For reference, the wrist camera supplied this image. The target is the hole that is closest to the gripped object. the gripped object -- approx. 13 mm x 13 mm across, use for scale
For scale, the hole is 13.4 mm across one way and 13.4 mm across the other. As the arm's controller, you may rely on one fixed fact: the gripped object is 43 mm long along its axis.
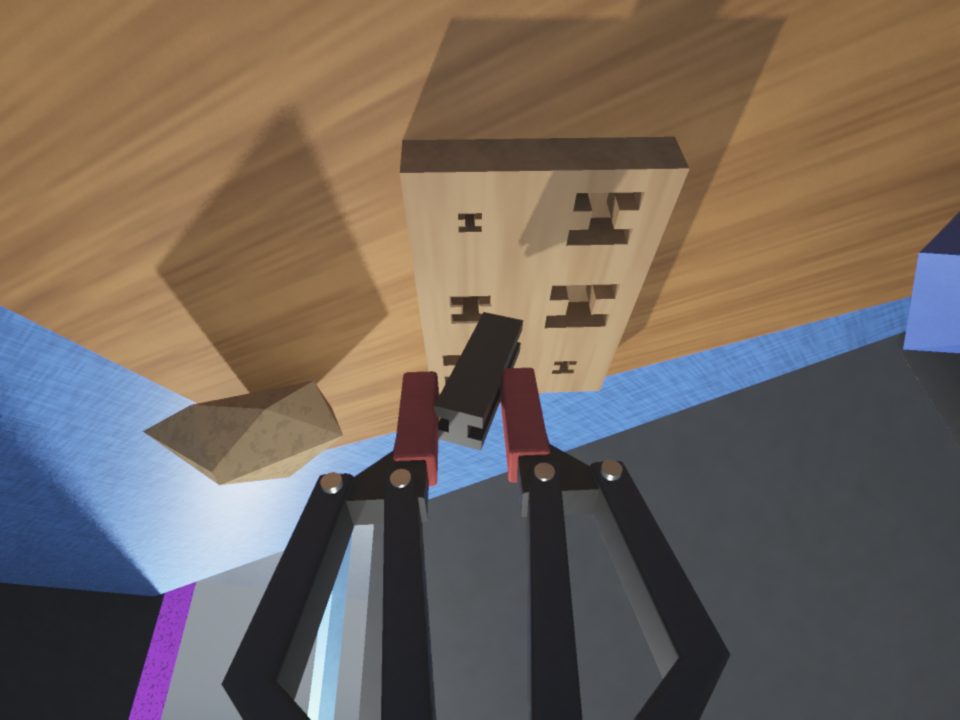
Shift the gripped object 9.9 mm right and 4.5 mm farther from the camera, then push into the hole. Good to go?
No. That move goes the wrong way. Tilt the gripped object's back end 19° right and 16° farther from the camera, pivoting on its tip. Move the gripped object 9.9 mm left and 4.5 mm farther from the camera. Then guide it straight in.
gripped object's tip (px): (502, 332)
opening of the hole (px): (471, 310)
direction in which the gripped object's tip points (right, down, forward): [0.29, -0.63, 0.72]
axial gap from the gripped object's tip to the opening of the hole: 13.8 mm
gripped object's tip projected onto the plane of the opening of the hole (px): (499, 299)
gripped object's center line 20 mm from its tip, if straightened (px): (506, 385)
